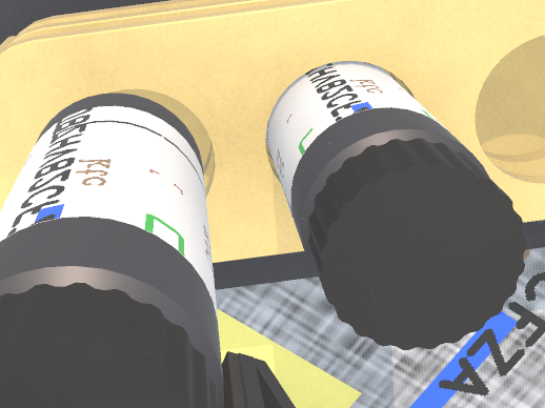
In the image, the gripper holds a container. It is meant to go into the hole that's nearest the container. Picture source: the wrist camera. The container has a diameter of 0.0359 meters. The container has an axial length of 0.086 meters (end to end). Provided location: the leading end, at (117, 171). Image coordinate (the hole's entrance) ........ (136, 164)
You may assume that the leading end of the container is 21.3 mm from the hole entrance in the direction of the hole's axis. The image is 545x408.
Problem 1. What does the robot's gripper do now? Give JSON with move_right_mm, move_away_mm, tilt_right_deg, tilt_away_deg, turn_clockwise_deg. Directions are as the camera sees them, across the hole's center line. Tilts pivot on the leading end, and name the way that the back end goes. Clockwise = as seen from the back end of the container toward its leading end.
{"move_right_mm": 3.8, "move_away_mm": 6.4, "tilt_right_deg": 0, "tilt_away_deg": 0, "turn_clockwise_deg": 0}
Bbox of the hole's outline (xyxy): [56, 89, 214, 236]
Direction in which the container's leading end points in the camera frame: [-0.03, -0.28, 0.96]
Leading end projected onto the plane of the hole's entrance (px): (124, 137)
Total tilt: 0 degrees
